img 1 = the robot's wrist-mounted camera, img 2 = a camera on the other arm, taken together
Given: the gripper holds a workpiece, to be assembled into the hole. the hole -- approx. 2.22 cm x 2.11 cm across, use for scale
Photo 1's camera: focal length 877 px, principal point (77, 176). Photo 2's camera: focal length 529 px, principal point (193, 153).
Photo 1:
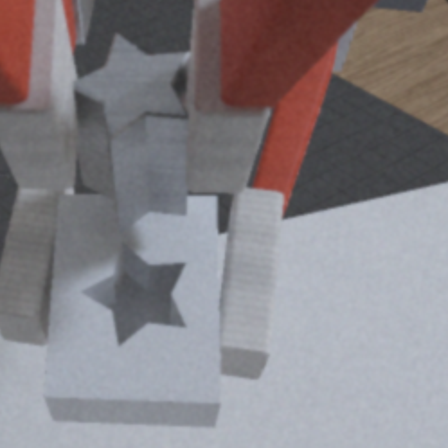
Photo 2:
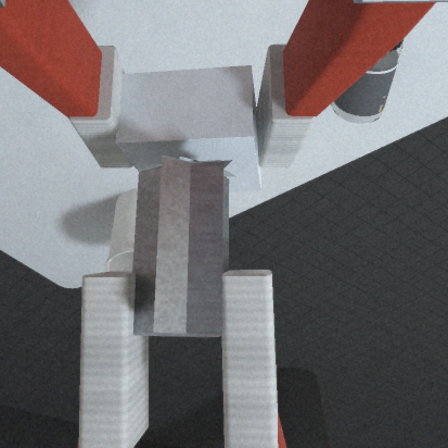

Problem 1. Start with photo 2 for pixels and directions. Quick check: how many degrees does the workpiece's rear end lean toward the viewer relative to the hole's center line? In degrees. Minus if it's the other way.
-1
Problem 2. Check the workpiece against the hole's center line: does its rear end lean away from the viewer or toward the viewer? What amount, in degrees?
away, 1 degree
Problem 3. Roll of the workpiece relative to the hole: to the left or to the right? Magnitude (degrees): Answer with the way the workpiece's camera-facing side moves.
0 degrees
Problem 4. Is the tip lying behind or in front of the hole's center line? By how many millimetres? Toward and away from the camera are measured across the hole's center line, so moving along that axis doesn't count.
in front, 20 mm
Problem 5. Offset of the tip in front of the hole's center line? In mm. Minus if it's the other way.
+20
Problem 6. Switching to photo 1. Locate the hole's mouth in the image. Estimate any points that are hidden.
(138, 293)
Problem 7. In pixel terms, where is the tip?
(140, 186)
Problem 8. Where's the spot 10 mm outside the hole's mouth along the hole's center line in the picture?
(137, 273)
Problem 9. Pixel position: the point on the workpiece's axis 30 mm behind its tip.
(135, 105)
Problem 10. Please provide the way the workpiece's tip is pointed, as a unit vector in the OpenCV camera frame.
[0.09, 0.47, 0.88]
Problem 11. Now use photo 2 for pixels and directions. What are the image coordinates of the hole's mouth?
(200, 170)
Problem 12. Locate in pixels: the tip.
(186, 169)
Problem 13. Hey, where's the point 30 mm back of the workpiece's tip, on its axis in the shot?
(182, 303)
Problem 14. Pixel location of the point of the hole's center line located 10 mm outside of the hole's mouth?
(199, 205)
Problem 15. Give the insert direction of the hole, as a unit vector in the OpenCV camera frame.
[0.02, -0.93, 0.36]
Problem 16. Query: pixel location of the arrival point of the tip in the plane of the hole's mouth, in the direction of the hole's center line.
(187, 142)
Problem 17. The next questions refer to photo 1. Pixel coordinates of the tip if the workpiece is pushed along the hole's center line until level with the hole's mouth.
(140, 201)
